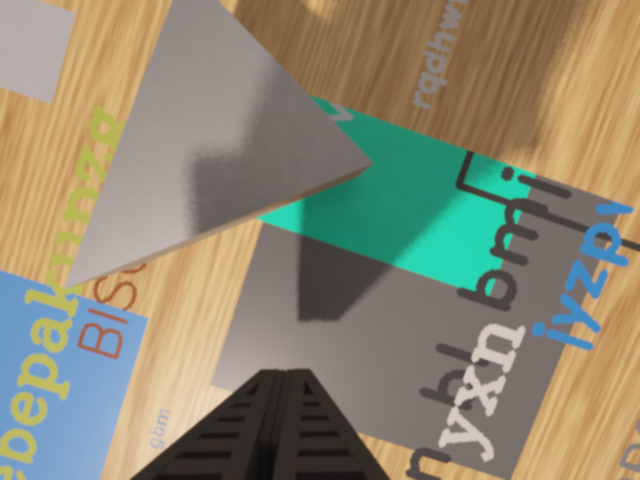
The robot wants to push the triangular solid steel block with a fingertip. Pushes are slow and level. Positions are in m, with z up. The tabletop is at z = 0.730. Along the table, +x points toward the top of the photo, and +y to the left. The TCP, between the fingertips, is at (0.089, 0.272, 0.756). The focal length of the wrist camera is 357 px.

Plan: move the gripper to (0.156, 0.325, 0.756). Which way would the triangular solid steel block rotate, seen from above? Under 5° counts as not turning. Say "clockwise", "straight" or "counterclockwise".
clockwise

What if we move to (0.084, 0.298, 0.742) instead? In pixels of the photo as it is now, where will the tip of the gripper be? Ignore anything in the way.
(209, 384)

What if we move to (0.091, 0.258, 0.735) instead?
(332, 353)
